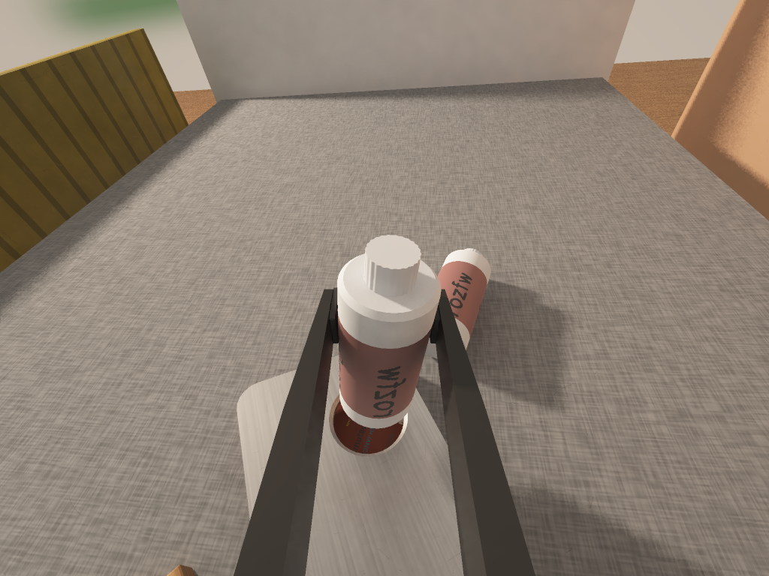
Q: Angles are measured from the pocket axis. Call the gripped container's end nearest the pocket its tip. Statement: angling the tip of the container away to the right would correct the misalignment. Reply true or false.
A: true
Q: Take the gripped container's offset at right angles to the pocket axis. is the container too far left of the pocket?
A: no
